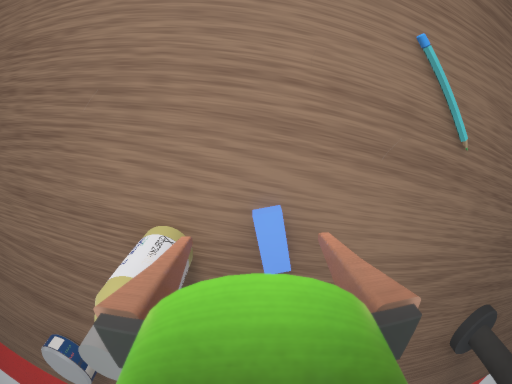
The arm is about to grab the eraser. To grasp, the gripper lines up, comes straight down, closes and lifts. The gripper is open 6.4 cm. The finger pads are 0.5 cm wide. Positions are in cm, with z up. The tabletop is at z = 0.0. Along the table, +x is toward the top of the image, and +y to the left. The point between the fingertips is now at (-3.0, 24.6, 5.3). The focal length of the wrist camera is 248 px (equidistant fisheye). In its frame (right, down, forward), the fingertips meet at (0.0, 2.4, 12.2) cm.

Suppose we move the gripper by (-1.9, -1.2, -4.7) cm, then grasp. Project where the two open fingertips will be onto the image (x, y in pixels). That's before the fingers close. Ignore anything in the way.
(226, 233) and (315, 230)

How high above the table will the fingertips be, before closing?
0.5 cm

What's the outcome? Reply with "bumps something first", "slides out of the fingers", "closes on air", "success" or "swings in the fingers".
success
